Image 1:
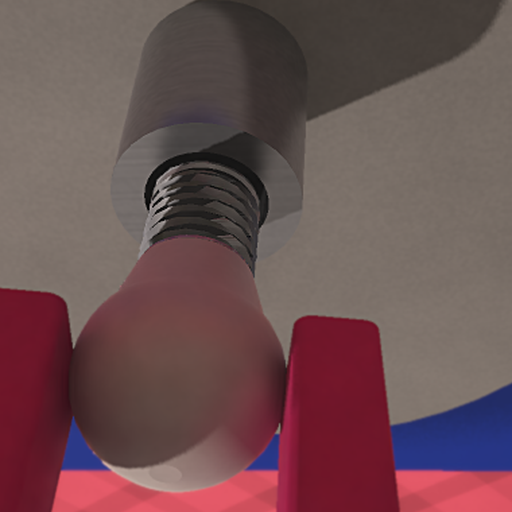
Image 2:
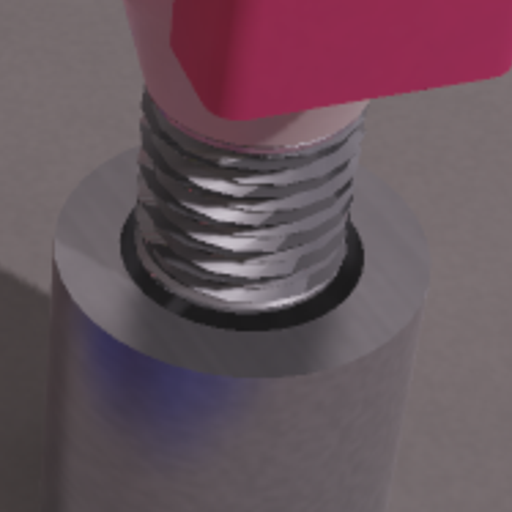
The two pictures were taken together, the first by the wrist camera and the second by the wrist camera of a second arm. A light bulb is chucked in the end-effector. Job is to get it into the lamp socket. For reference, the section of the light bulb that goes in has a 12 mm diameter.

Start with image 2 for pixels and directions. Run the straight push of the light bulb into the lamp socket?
Yes. It's lined up and straight, so slide it straight in.
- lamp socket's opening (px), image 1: (206, 202)
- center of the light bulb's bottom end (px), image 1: (206, 201)
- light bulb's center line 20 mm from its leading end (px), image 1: (185, 342)
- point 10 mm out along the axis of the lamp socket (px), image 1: (197, 268)
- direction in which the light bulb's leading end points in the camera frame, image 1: [0.06, -0.77, 0.63]
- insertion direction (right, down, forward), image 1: [0.05, -0.78, 0.62]
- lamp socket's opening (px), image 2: (241, 248)
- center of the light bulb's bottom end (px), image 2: (238, 246)
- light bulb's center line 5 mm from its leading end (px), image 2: (246, 176)
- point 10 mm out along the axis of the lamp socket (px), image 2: (258, 105)
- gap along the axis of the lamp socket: 0.2 mm
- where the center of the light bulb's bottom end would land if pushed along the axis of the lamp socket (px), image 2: (237, 249)
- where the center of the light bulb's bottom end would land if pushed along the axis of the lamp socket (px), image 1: (206, 200)
